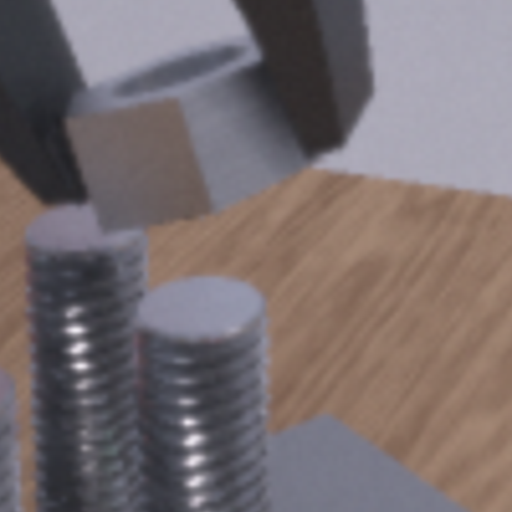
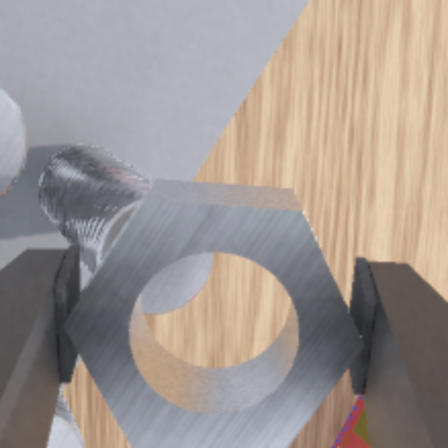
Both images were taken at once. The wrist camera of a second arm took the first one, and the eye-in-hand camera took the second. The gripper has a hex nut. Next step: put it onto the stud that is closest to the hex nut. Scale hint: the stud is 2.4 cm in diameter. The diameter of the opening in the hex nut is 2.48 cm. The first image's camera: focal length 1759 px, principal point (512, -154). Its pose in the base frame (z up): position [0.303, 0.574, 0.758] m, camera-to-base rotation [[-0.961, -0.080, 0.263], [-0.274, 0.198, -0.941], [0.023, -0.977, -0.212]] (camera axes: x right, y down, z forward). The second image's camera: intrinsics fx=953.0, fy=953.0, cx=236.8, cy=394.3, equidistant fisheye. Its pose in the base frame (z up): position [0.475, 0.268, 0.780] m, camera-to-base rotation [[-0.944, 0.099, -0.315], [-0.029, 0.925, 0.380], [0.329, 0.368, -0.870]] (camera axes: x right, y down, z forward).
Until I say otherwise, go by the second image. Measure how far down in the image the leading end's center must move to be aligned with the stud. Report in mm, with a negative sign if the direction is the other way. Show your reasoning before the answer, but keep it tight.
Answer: Leading end at (215, 297), stud at (157, 257)
Gap along the axis ≈ 24.2 mm
Pushed straight on, it lands at (176, 262)
Its miss has a component of 6.6 px down in the image
Scale that way ≈ 5.13 px/mm
Offset = 6.6 / 5.13 = 1.3 mm
=> -1.3
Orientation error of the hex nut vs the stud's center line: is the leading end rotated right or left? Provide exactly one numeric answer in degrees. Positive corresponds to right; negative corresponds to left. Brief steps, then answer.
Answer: Leading end at (215, 297)
20 mm back along its center line: (214, 334)
If it were straight, that would be at (257, 335)
The difference has a component of 41.4 px left
At about 6.5 px/mm, that's 41.4 / 6.5 = 6.4 mm
Its tail end leans asin(6.4 / 20) = 19° that way, so its leading end points right
=> 19
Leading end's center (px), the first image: (214, 181)
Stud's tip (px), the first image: (200, 304)
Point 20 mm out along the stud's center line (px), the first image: (198, 198)
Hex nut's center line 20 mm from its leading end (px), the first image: (179, 72)
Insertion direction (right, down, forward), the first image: [-0.02, 0.98, 0.21]
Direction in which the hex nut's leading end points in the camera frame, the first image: [0.28, 0.95, 0.10]
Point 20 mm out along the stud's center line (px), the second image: (187, 285)
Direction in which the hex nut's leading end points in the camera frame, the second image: [-0.01, -0.37, 0.93]
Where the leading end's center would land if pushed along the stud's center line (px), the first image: (216, 310)
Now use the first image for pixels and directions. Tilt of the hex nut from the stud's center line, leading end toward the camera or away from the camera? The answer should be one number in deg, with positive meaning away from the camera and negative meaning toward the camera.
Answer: -9
